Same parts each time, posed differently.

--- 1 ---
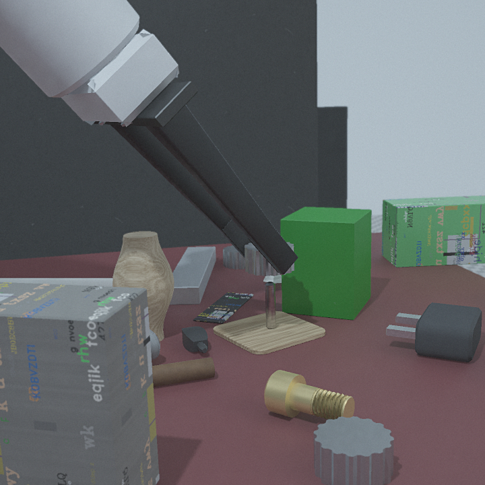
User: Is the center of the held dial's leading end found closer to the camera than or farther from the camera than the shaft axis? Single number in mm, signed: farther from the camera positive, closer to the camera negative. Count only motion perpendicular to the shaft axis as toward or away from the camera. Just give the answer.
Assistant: +1.6
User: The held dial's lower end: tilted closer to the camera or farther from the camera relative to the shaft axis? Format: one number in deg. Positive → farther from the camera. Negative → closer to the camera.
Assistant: 0

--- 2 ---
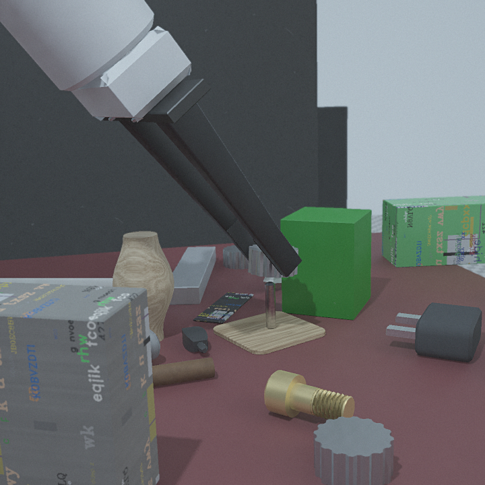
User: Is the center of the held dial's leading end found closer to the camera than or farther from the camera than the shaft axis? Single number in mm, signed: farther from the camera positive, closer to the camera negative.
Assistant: +1.1
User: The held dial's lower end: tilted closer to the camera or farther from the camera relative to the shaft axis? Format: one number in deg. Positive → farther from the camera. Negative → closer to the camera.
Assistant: -2

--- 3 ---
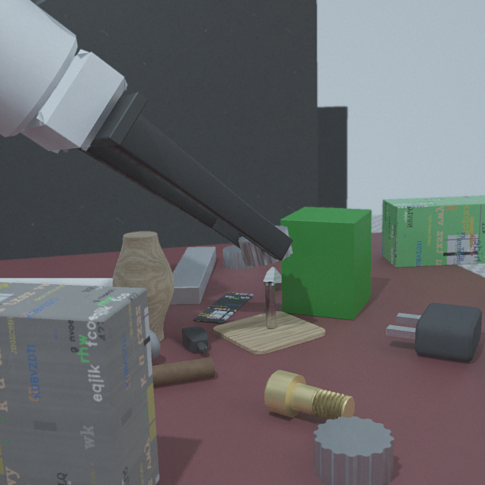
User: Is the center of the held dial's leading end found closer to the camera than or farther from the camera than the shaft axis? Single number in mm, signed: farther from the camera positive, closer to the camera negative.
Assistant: -3.4
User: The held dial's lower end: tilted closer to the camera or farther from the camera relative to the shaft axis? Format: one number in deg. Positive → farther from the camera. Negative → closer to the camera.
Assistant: +3

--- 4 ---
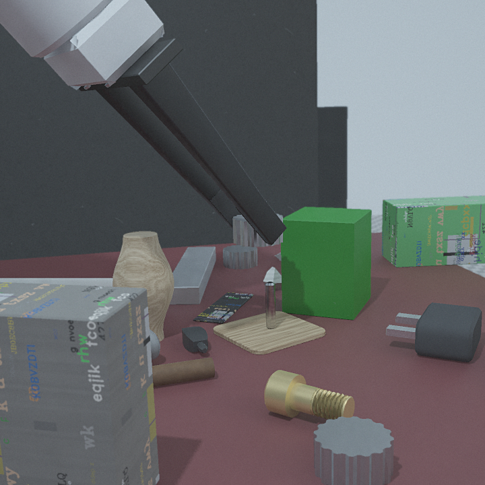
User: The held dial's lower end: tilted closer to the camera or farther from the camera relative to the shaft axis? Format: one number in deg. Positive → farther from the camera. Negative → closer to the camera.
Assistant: 0

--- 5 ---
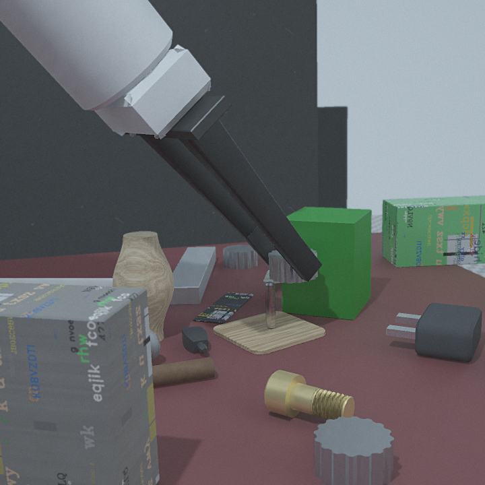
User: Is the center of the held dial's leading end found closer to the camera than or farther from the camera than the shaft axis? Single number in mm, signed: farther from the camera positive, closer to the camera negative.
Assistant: +9.3
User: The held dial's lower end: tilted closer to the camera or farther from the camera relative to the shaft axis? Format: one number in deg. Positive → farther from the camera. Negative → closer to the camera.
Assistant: +1

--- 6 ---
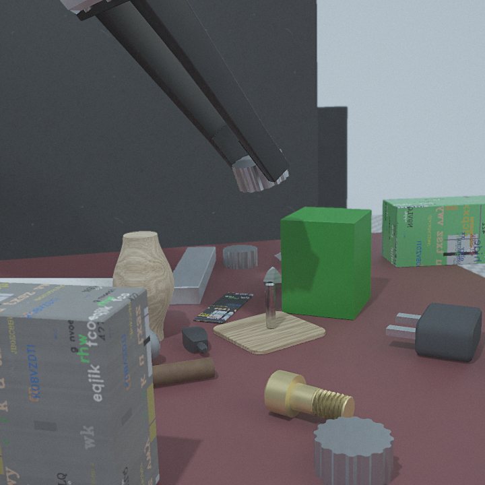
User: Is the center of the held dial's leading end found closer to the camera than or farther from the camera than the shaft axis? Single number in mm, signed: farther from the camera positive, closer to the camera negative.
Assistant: -2.3
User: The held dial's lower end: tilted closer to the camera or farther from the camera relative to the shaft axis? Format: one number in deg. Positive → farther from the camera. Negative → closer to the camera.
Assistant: +10

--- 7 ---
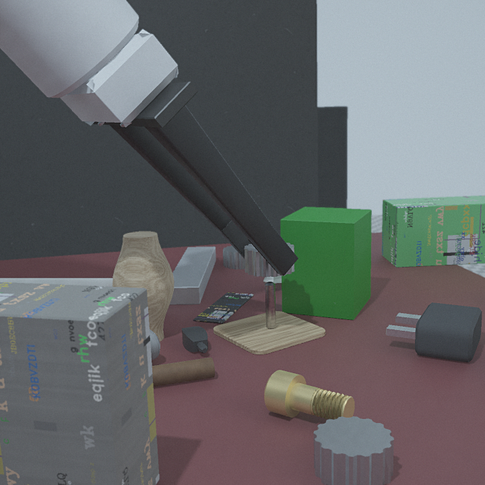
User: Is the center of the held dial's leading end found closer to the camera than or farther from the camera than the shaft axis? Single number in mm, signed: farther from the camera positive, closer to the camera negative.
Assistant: 0.0
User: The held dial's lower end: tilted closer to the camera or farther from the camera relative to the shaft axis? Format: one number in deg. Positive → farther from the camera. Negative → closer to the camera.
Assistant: 0

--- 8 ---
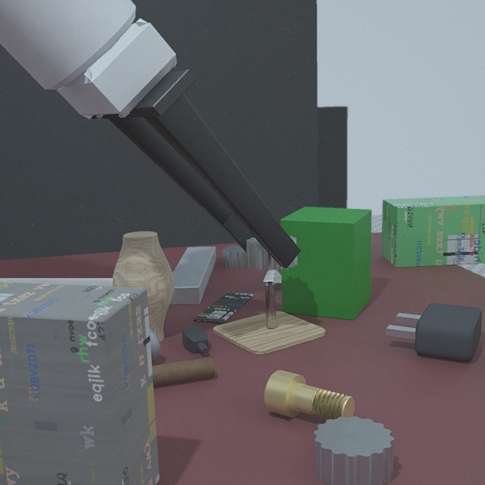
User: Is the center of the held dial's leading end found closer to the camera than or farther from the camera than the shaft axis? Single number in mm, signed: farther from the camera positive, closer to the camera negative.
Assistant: -3.0
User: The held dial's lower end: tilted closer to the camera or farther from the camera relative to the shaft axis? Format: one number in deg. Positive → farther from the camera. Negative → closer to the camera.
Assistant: -1
